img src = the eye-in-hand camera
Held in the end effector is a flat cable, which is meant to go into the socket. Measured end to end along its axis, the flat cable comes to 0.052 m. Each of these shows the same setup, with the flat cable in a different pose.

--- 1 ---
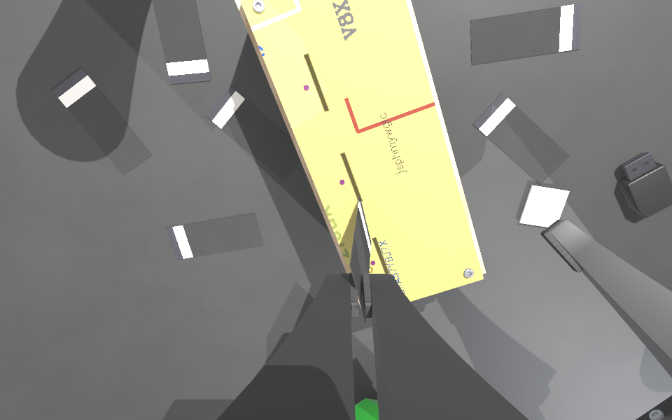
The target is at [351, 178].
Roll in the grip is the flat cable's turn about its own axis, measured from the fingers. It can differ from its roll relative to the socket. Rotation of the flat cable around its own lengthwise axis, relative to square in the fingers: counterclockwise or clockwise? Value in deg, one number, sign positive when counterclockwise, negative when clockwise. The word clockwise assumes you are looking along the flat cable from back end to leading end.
+14
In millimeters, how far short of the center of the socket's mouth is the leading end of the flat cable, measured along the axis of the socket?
1 mm

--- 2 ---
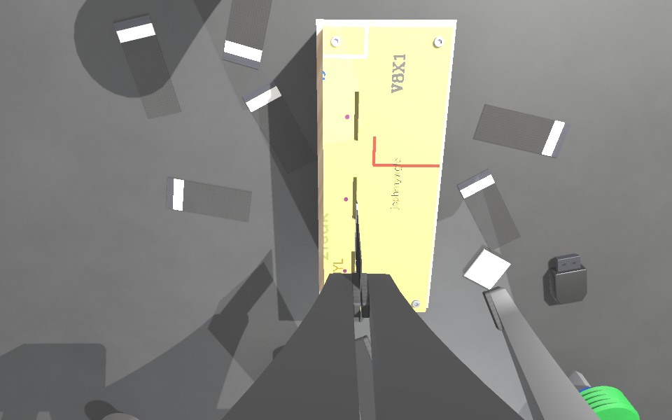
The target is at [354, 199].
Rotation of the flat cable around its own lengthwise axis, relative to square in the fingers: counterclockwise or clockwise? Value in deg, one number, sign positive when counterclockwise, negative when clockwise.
0
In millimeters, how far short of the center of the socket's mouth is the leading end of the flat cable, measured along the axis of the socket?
29 mm

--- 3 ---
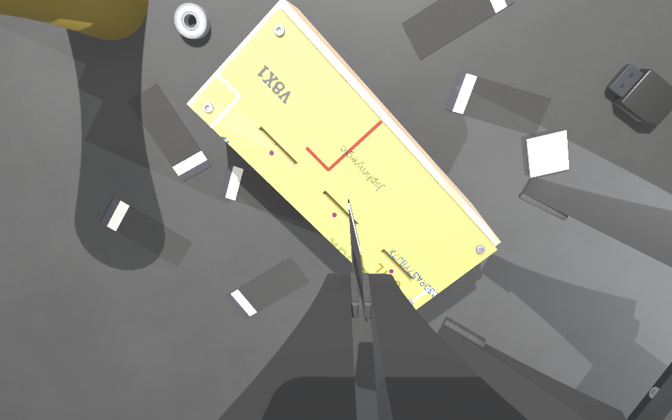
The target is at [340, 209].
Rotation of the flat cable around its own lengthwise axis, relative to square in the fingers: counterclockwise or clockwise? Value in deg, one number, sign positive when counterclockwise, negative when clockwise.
+13
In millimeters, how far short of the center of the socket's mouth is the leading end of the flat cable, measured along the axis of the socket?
15 mm

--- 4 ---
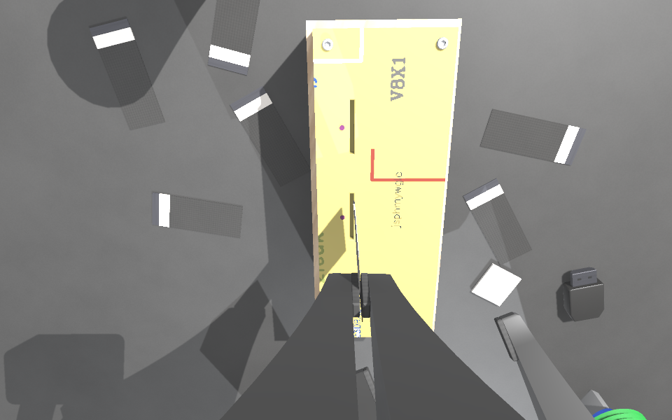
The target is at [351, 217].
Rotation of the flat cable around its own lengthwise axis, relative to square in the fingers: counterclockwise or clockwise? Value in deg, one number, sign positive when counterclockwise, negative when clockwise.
+6
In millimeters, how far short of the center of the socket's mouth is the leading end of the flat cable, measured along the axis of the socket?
9 mm

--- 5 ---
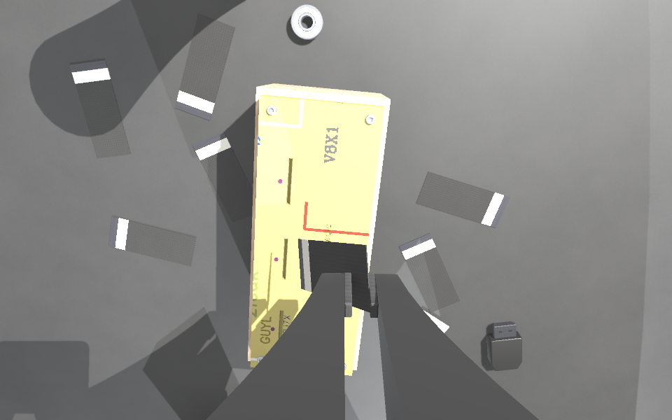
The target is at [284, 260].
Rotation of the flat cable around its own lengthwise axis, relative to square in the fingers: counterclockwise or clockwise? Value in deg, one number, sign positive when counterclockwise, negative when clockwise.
+5
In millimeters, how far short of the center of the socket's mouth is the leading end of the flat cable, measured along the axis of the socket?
28 mm

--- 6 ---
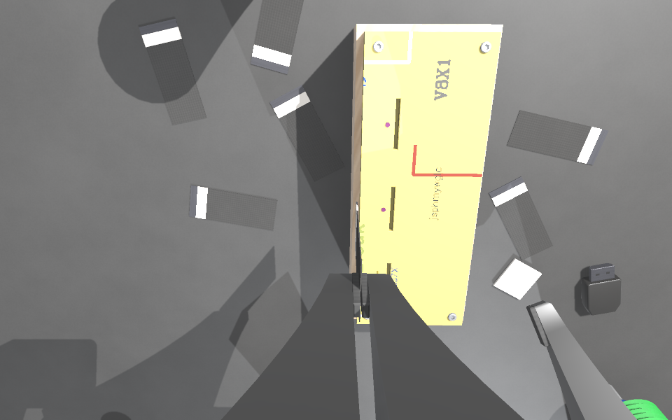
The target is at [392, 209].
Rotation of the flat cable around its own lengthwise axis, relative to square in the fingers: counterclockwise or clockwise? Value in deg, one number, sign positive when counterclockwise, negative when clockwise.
0
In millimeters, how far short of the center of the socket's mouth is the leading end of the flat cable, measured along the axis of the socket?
21 mm

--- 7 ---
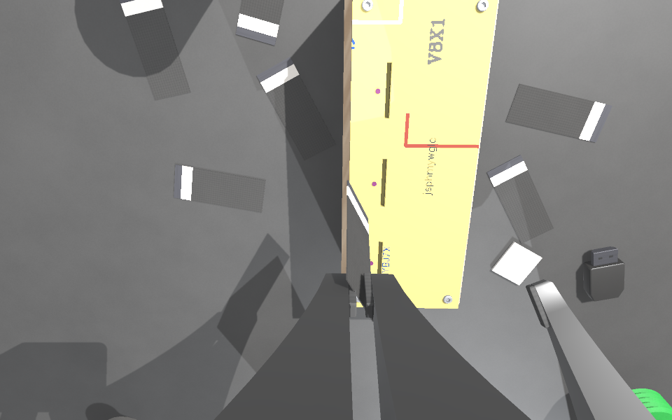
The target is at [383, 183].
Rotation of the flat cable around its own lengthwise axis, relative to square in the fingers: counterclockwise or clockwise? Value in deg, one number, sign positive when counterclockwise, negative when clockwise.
+25
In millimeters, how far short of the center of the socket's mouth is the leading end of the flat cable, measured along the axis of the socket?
16 mm

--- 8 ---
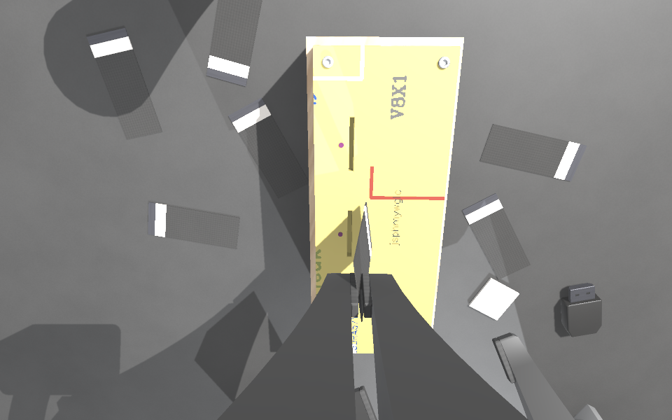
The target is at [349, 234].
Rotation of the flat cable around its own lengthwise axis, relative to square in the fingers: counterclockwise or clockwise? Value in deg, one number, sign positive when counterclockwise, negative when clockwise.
+8
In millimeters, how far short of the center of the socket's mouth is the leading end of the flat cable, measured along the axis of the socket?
5 mm
